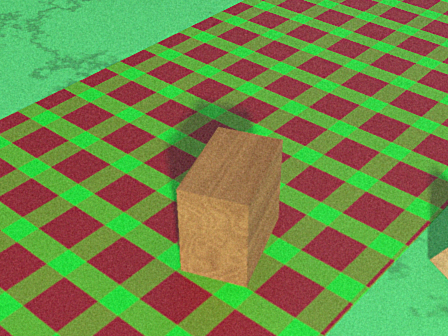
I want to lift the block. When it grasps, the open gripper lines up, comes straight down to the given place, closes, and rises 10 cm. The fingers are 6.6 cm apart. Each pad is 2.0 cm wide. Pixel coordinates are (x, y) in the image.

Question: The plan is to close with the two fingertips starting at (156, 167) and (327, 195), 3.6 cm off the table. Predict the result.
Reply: It's held firmly, and lifts cleanly.
